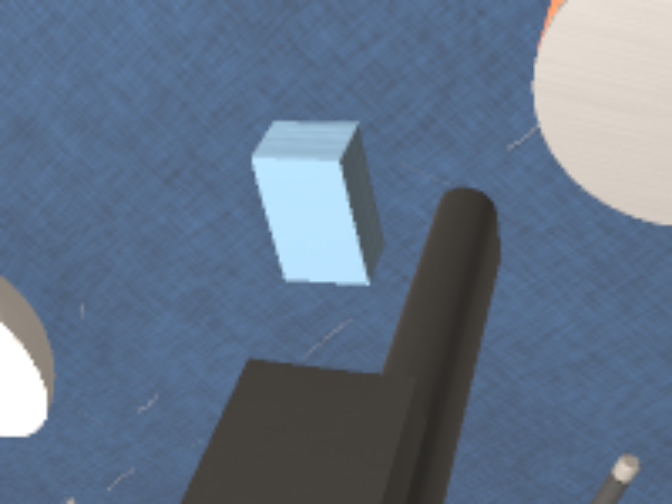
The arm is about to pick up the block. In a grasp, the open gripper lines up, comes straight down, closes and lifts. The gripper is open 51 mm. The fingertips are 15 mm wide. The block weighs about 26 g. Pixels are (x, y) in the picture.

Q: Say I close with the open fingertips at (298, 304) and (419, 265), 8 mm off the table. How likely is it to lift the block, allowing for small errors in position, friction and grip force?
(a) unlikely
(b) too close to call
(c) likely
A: a
